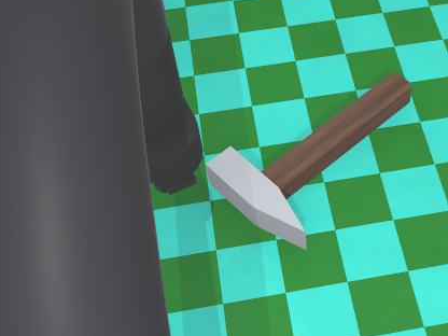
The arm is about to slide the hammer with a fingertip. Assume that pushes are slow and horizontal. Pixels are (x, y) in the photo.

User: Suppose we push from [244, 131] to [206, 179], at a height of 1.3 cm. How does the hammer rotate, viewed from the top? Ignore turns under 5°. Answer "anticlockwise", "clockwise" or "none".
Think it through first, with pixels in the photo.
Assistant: In the photo, it goes mostly down.
The center of mass is at [261, 188].
The push's line passes left of the center of mass.
Pushing down, left of the center of mass, turns it counterclockwise.
Answer: anticlockwise
